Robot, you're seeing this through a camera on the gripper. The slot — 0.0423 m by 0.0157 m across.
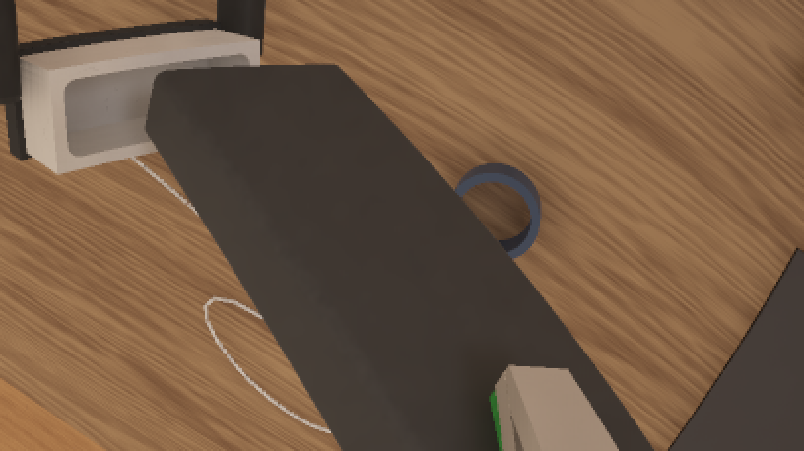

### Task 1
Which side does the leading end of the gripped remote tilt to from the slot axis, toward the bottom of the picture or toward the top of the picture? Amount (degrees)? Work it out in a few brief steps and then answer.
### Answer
Leading end at [246, 96]
50 mm back along its center line: [384, 272]
If it were straight, that would be at [439, 177]
The difference has a component of 111.5 px toward the bottom of the picture
At about 6.32 px/mm, that's 111.5 / 6.32 = 17.6 mm
Its rear end leans asin(17.6 / 50) = 21° that way, so its leading end points toward the top of the picture
Answer: Up, 21°
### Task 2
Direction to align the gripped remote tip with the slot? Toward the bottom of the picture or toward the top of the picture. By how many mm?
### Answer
Down, 7.1 mm
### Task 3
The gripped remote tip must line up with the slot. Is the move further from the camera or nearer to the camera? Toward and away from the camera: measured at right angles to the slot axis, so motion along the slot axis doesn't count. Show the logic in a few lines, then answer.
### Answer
Leading end at [246, 96], slot at [163, 101]
Gap along the axis ≈ 10.1 mm
Pushed straight in, it lands at [217, 85]
Its miss has a component of 44.0 px further from the camera
Scale that way ≈ 4.03 px/mm
Offset = 44.0 / 4.03 = 10.9 mm
Answer: Nearer
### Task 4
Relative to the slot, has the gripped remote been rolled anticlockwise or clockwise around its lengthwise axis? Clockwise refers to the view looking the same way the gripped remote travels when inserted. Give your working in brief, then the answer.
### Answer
Across its leading end, its midline runs from [148, 104] to [331, 92]
Matched to the slot, that would run from [148, 107] to [332, 90]
So it's rolled about 2° clockwise
Answer: Clockwise
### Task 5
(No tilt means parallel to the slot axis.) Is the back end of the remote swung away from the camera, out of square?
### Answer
Yes
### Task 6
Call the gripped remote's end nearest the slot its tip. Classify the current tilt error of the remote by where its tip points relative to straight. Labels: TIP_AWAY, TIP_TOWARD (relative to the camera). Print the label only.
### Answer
TIP_TOWARD
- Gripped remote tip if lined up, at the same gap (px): [190, 113]
